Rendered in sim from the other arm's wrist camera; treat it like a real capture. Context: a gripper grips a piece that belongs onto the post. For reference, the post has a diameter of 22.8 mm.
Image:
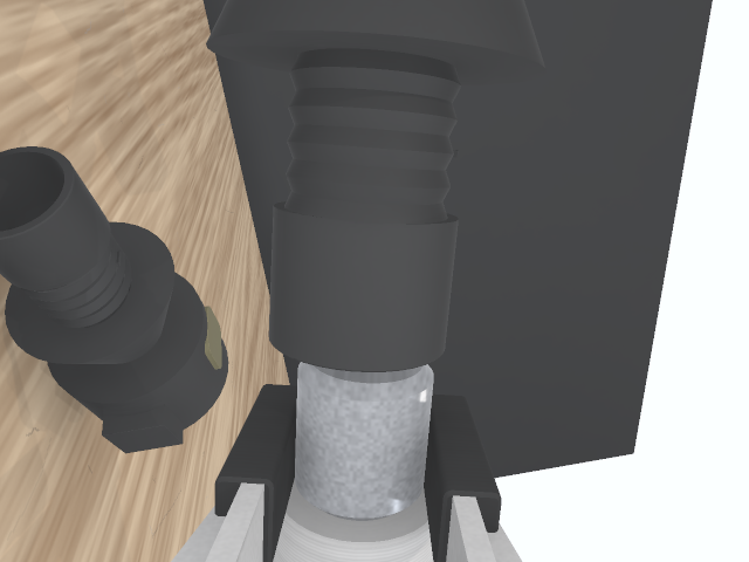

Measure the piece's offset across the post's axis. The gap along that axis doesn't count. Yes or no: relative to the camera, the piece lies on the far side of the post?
No

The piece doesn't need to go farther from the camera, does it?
Yes, it does.

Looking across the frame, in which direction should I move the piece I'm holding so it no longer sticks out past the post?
To the right.

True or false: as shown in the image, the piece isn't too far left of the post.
False

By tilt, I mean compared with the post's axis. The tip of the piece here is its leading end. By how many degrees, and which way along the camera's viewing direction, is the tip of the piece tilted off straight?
3° toward the camera

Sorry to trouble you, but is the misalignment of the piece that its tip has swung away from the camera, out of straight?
No

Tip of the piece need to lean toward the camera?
No
